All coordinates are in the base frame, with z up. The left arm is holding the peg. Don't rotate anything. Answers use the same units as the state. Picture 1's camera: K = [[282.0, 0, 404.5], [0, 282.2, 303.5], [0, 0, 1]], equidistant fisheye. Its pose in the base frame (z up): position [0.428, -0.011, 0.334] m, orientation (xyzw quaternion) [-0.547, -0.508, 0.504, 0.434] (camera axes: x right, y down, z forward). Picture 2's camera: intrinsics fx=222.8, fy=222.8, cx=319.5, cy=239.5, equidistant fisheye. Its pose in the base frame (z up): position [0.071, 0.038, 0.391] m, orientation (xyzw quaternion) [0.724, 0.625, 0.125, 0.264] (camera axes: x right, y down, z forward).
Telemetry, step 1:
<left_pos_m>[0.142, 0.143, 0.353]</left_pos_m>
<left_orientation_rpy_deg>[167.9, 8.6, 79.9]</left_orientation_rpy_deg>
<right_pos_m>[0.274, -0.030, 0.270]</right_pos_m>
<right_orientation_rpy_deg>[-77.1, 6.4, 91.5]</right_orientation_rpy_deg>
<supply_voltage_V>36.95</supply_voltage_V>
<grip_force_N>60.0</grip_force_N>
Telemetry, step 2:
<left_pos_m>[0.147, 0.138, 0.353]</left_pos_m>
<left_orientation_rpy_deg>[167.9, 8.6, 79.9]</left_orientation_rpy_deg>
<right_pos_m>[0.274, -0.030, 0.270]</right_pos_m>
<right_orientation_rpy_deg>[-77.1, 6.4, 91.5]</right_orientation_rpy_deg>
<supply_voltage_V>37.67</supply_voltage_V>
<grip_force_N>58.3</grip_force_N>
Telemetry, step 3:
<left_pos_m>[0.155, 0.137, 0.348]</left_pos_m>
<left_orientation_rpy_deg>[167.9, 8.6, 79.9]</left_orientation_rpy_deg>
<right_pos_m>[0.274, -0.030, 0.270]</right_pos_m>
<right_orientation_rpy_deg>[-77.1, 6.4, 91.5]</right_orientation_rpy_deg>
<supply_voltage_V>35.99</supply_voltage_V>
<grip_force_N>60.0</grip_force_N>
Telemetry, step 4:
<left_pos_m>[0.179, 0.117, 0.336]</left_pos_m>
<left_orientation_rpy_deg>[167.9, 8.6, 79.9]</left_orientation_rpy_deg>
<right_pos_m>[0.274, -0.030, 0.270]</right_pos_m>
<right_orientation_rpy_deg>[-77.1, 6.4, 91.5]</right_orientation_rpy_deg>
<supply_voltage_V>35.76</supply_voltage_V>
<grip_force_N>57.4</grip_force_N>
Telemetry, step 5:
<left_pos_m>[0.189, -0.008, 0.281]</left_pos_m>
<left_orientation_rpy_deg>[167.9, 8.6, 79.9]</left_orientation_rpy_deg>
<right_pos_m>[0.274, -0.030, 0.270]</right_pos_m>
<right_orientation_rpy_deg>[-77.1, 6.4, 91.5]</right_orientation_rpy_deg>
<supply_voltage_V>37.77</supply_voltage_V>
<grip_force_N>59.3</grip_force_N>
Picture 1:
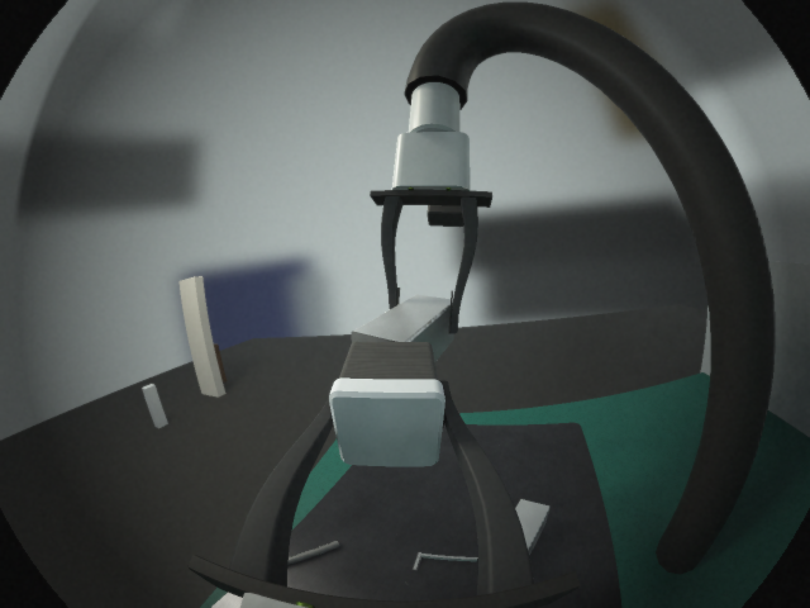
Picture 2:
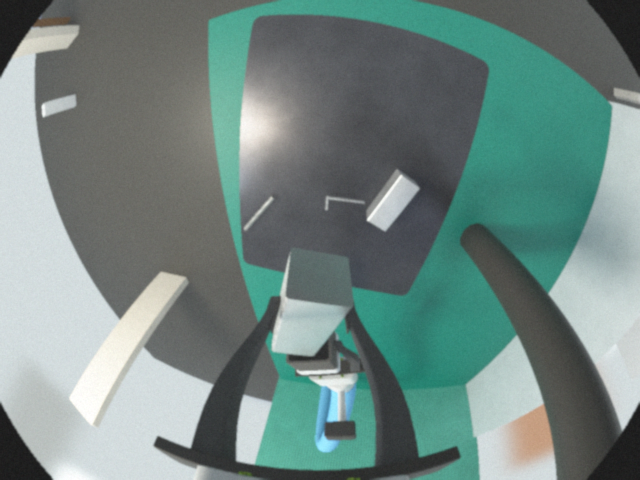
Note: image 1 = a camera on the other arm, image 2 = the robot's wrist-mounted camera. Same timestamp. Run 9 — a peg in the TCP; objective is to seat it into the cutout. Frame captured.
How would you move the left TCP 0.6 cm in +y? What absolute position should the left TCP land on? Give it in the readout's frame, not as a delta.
[0.189, -0.002, 0.281]
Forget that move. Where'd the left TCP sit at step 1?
[0.142, 0.143, 0.353]
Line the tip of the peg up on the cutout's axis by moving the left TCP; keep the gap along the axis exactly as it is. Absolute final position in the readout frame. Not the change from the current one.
[0.189, 0.002, 0.282]
